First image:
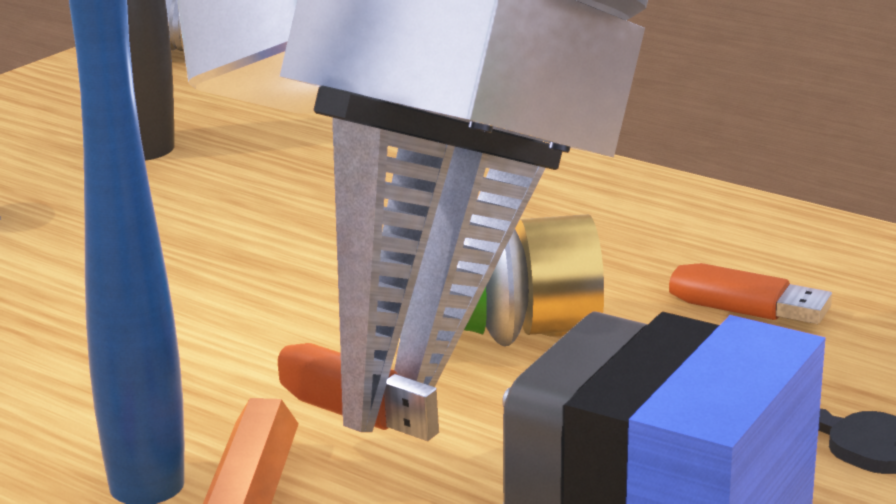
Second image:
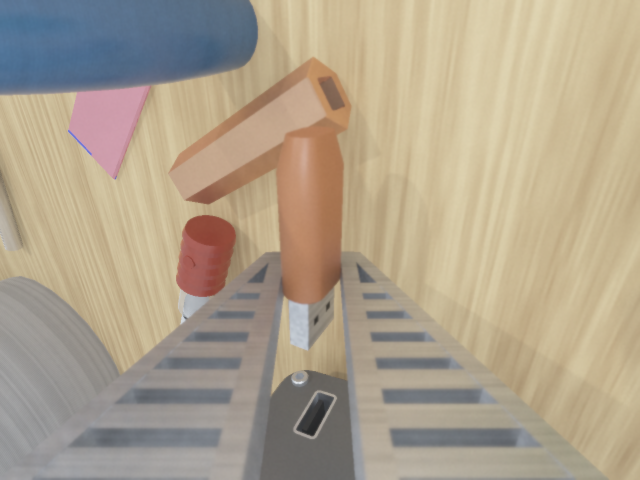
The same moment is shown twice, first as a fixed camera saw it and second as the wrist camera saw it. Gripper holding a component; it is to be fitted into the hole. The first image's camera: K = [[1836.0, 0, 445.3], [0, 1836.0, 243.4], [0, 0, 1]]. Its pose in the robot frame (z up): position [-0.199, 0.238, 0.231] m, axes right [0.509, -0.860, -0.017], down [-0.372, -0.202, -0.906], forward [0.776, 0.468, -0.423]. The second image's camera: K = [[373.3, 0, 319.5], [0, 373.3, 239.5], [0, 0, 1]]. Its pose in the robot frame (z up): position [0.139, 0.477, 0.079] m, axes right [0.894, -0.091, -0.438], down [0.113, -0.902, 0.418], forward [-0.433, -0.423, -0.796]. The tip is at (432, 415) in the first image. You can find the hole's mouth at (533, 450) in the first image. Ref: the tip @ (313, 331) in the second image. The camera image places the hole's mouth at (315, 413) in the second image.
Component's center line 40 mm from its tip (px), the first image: (295, 368)
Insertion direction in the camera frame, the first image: [0.86, 0.20, -0.47]
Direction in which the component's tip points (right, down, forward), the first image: [0.81, 0.22, -0.55]
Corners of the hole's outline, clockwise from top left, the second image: (318, 391), (335, 397), (313, 437), (295, 430)
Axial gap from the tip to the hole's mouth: 26.7 mm
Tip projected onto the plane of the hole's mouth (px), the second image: (323, 416)
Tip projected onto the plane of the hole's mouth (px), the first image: (538, 445)
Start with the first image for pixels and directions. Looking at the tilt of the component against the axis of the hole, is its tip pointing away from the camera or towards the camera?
Towards
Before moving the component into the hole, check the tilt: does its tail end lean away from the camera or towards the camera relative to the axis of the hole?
Away
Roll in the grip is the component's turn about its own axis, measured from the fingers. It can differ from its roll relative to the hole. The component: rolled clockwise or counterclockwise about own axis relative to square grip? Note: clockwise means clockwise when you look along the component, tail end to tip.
Clockwise
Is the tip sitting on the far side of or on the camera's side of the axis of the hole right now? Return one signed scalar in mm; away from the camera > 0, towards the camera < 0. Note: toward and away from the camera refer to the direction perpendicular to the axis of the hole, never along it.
+1.8
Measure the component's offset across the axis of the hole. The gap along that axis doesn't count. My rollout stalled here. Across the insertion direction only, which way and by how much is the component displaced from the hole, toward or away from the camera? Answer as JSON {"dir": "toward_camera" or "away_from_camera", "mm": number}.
{"dir": "away_from_camera", "mm": 1.8}
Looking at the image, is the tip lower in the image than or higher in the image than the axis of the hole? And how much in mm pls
Higher, 1.4 mm
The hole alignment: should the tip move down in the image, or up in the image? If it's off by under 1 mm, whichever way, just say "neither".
Down
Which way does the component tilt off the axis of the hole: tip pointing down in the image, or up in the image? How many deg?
Down, 2°
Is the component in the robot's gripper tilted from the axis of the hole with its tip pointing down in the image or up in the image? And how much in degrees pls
Down, 2°
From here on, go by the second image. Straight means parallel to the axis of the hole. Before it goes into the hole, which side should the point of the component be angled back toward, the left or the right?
It should be angled back toward the right.
